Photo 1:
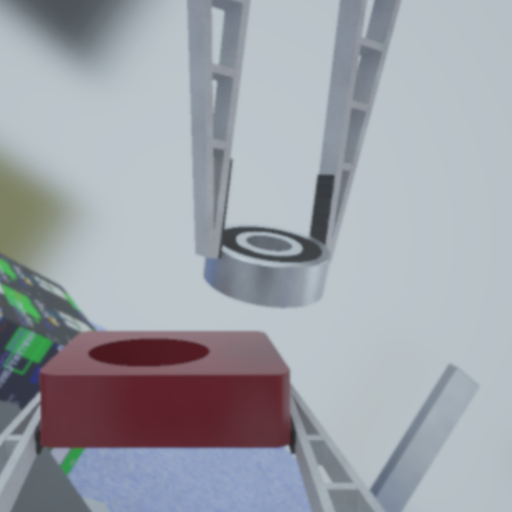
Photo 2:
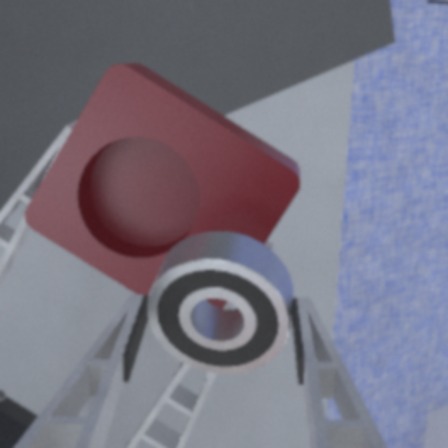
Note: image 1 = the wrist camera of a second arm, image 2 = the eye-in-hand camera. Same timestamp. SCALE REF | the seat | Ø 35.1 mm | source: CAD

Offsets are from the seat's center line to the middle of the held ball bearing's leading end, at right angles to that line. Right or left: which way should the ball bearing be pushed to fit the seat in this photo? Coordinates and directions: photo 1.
It should be pushed to the left.
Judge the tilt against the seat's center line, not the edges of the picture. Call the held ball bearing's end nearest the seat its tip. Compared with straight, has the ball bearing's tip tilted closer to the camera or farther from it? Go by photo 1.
Farther from the camera.
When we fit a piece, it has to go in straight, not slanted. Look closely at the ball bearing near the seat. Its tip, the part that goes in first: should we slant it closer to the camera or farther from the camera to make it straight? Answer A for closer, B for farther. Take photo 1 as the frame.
A
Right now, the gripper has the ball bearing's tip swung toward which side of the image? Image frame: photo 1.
Left
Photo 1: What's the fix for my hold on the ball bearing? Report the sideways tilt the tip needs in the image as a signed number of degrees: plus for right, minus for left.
6.7°
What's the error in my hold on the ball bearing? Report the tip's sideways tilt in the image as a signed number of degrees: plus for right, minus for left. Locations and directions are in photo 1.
-6.7°
